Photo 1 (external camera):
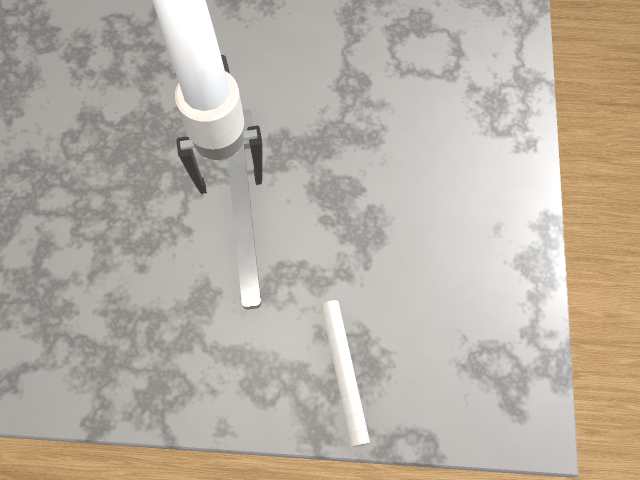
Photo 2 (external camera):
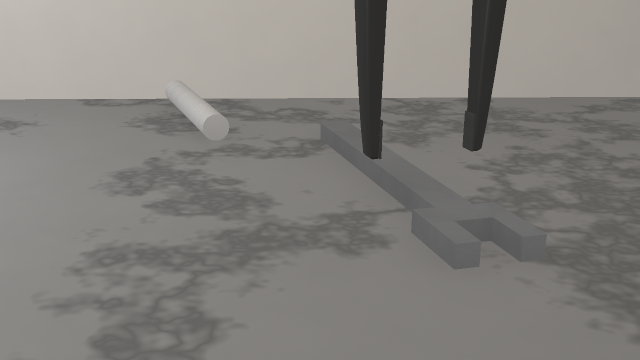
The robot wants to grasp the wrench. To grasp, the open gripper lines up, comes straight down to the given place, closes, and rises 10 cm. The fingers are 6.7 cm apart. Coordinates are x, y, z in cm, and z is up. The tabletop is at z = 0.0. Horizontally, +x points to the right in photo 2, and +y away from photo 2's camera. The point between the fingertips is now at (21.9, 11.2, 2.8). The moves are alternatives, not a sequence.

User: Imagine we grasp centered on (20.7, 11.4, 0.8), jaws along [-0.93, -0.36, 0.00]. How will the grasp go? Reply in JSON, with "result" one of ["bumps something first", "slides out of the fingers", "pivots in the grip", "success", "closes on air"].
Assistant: {"result": "success"}

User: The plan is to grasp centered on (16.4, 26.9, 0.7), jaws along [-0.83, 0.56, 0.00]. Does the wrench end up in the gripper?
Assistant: No.

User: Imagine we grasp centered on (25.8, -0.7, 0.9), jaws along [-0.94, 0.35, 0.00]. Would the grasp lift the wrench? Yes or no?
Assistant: No

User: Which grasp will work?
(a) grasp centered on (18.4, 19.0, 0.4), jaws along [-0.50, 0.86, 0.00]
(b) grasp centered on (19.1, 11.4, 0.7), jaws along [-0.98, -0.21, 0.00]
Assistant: (b)

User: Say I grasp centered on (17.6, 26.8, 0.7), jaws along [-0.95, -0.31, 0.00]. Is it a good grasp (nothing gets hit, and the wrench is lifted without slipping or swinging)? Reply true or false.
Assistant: false
